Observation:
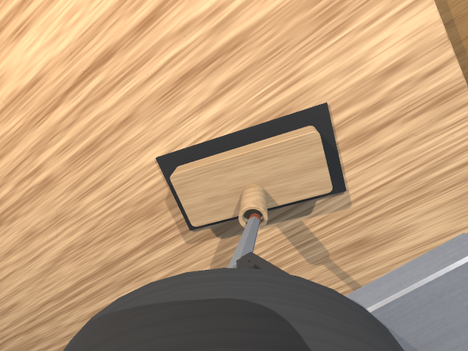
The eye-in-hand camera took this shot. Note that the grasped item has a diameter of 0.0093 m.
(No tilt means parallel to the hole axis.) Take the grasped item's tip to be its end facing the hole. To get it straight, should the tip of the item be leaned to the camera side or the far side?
Lean it 21° to the camera side.

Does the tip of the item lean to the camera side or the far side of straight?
It leans to the far side, by 21°.
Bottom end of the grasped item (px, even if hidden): [255, 218]
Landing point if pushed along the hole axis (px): [255, 217]
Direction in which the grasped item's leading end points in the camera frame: [0.14, -0.04, 0.99]
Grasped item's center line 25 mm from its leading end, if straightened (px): [254, 237]
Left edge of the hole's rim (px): [243, 218]
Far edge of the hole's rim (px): [252, 227]
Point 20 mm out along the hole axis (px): [252, 233]
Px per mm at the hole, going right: 1.2
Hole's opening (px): [253, 218]

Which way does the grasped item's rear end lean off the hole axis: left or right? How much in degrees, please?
4° left

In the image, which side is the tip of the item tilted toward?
Right
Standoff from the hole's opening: 1 mm

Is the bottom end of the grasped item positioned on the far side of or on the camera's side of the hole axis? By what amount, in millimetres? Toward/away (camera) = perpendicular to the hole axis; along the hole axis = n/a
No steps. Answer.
1 mm to the camera's side
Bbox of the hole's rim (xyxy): [243, 210, 263, 227]
